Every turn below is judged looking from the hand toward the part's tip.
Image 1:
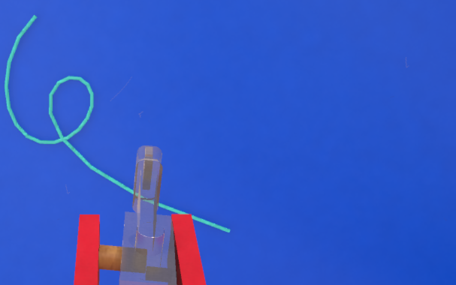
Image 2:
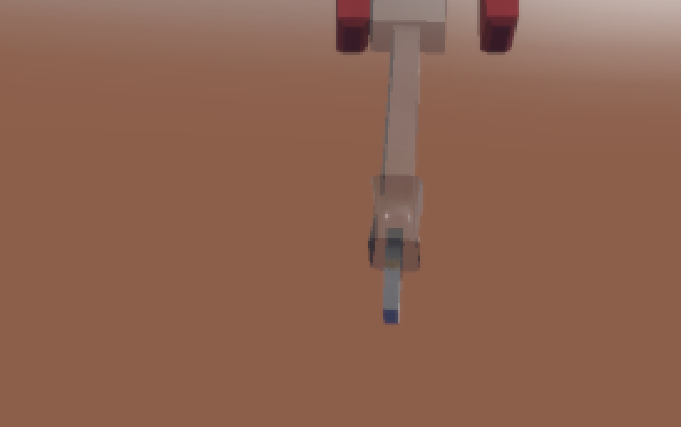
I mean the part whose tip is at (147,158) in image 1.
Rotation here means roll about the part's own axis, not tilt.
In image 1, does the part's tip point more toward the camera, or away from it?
away
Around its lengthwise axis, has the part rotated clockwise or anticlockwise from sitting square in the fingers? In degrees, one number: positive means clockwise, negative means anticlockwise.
4
